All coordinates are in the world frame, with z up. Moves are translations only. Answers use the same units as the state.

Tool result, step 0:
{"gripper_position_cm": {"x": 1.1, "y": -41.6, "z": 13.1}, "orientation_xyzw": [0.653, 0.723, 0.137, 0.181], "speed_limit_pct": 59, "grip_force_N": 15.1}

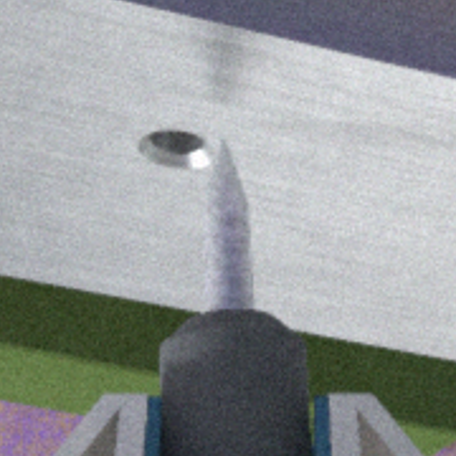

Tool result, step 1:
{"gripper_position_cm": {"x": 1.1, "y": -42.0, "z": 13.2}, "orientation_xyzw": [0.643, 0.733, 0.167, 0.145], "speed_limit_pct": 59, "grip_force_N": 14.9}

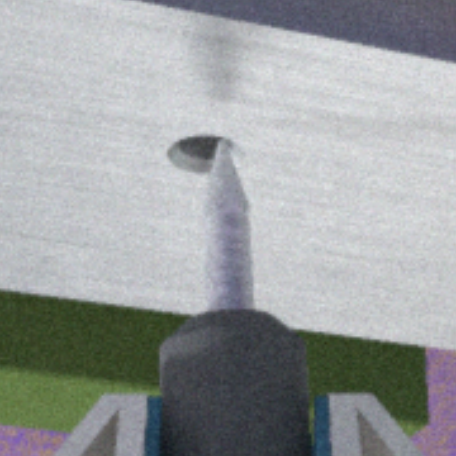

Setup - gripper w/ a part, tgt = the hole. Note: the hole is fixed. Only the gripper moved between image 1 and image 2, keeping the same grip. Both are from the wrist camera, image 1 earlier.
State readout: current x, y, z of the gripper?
{"x": 1.1, "y": -42.0, "z": 13.2}

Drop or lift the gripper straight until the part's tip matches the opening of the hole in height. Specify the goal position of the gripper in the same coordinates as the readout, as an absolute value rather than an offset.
{"x": 1.1, "y": -42.0, "z": 13.0}

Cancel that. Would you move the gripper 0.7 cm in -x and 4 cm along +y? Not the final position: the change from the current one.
{"x": -0.7, "y": 4.0, "z": 0.0}

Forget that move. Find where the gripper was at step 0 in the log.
{"x": 1.1, "y": -41.6, "z": 13.1}
